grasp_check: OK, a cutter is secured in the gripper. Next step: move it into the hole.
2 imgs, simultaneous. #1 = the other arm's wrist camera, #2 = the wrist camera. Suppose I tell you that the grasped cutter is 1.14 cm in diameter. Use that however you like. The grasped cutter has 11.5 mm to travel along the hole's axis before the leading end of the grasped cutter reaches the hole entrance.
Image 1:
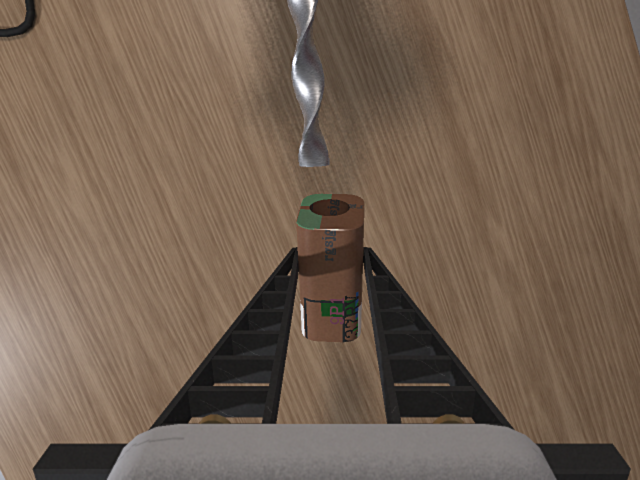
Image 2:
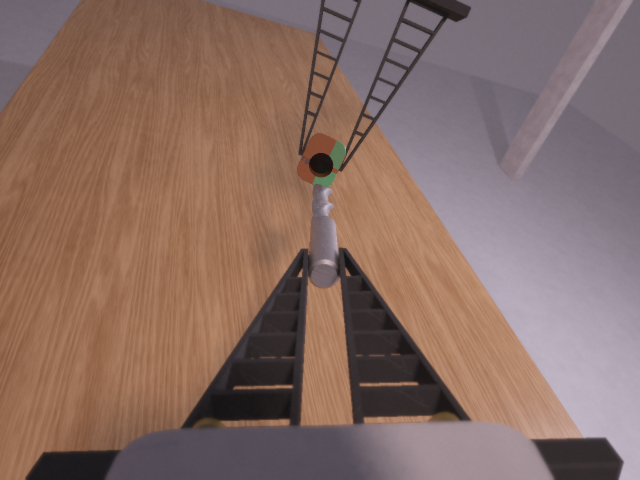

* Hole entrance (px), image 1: [329, 207]
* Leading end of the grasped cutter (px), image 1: [314, 165]
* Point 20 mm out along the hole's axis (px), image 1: [329, 153]
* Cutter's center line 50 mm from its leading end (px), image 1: [303, 15]
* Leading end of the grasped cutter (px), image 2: [322, 190]
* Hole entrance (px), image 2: [321, 165]
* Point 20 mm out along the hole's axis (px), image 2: [321, 167]
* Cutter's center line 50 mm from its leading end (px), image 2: [323, 217]
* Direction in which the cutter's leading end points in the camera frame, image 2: [-0.02, -0.37, 0.93]
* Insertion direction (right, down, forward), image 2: [-0.03, -0.23, 0.97]
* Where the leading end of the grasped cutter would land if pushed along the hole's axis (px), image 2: [322, 187]
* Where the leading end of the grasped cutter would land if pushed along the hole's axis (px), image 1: [315, 194]

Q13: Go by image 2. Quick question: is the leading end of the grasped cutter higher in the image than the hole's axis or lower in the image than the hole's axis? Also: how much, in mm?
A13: Lower, 13.3 mm

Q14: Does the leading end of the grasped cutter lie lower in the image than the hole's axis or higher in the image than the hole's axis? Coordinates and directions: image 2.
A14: Lower

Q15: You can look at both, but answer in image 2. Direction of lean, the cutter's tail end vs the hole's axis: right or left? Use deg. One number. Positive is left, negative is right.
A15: 0

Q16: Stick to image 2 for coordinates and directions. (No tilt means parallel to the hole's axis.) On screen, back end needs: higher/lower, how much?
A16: Higher, 8°

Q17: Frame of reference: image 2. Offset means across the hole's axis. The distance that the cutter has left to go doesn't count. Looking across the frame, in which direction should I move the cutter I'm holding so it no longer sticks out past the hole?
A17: To the left.

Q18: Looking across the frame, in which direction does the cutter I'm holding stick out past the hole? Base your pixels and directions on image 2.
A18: To the right.
